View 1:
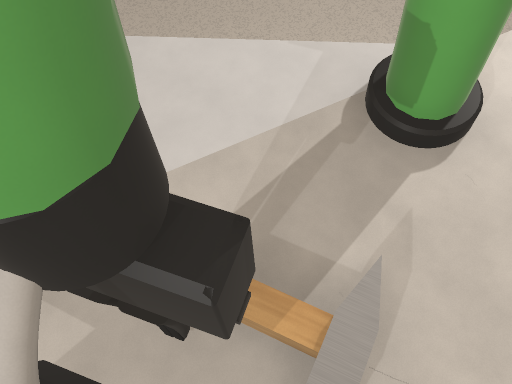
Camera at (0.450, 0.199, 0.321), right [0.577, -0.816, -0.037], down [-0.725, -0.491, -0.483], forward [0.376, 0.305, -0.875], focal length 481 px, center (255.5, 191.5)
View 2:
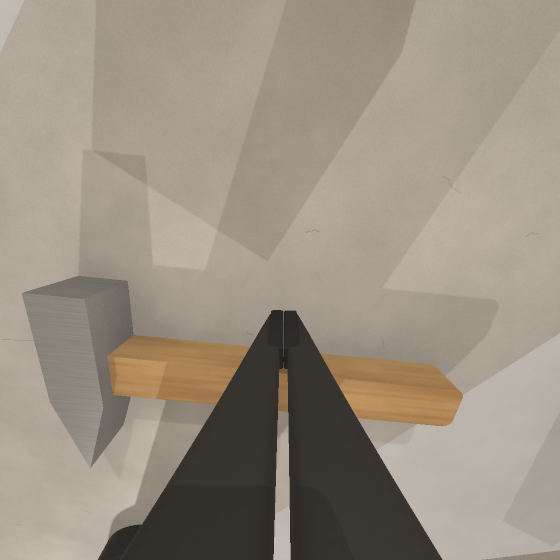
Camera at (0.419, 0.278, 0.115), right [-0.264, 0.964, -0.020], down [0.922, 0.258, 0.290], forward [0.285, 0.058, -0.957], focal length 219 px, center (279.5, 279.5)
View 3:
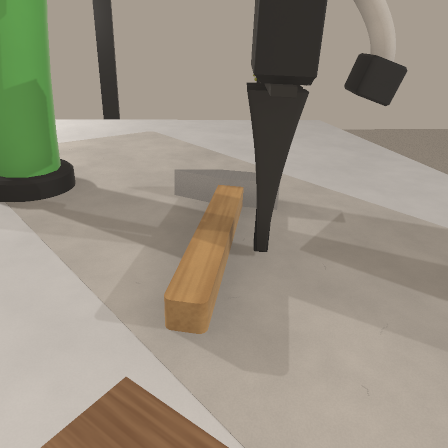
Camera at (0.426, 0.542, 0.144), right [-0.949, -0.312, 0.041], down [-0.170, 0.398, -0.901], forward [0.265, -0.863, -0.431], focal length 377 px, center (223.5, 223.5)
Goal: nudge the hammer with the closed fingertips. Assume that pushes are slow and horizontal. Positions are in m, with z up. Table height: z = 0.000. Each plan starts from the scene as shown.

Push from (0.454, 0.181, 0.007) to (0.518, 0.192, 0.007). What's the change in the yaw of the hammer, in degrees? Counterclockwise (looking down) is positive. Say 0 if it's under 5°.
15

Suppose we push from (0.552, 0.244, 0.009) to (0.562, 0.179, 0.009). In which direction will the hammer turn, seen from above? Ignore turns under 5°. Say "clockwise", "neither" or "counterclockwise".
clockwise

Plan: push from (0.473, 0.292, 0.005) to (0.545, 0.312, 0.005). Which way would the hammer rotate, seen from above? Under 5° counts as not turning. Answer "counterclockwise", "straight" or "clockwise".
clockwise

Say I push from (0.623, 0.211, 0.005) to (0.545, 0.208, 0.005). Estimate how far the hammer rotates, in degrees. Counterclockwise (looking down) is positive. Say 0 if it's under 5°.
0

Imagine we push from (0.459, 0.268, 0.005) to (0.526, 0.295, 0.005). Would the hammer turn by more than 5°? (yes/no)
yes

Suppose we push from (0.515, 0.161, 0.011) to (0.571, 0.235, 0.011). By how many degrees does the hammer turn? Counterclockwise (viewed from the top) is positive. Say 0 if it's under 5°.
27

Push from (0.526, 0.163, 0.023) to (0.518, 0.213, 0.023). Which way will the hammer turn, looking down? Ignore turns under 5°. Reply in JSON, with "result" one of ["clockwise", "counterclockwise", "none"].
{"result": "none"}
